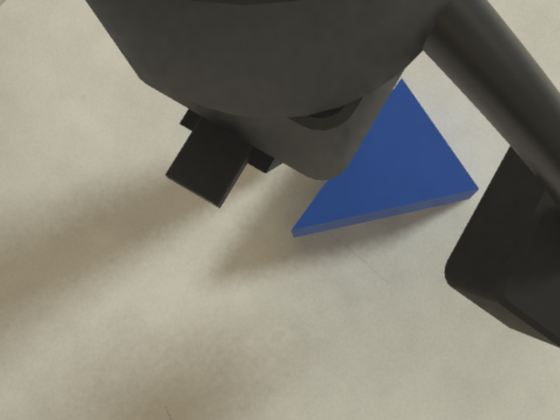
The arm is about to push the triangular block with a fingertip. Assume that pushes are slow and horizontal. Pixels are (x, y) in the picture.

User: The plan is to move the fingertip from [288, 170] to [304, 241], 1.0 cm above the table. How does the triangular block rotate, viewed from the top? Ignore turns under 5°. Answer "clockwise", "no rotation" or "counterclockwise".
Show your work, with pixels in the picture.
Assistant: In the picture, it goes mostly down.
The center of mass is at [388, 170].
The push's line passes left of the center of mass.
Pushing down, left of the center of mass, turns it counterclockwise.
Answer: counterclockwise
